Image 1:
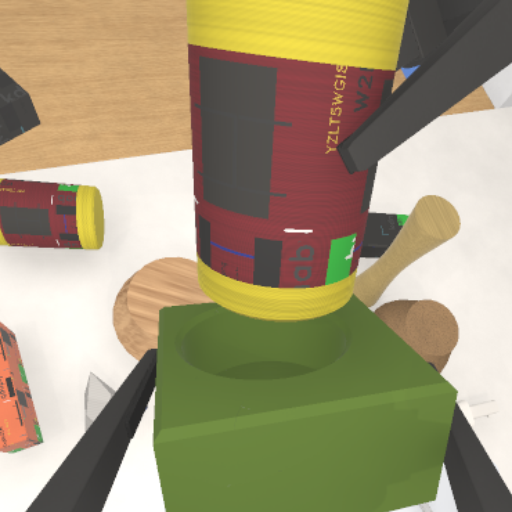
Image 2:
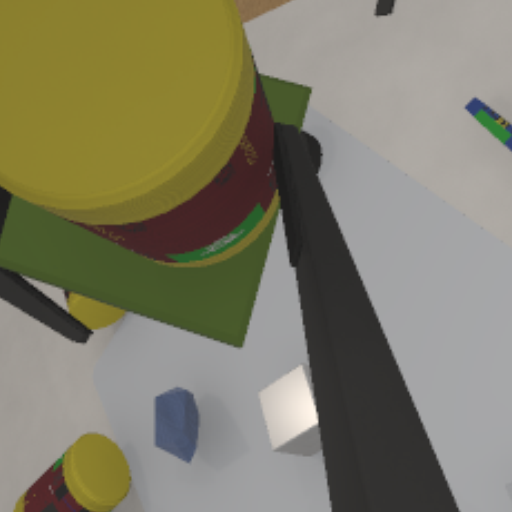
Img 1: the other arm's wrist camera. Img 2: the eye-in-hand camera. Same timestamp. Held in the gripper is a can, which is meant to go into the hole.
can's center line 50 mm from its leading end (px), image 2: (142, 116)
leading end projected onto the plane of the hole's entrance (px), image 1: (277, 321)
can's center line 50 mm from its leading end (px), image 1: (288, 130)
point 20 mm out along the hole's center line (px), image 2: (170, 139)
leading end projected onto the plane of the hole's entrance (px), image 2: (192, 184)
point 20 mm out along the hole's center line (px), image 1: (263, 278)
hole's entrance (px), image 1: (265, 332)
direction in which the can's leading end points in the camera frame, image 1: [-0.11, 0.82, 0.56]

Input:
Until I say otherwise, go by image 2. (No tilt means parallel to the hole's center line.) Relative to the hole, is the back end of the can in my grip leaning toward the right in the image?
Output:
No

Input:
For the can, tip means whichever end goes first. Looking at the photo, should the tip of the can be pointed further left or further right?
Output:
It should be pointed further left.
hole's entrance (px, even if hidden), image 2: (175, 158)

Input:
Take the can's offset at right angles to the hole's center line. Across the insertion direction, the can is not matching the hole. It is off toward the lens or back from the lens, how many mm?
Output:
Toward the lens, 9 mm.
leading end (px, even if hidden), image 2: (190, 171)
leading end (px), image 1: (276, 283)

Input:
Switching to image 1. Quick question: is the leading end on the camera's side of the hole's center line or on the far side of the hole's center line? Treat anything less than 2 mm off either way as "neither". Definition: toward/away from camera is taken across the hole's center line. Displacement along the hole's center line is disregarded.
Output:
far side

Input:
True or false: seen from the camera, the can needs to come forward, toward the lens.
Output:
True
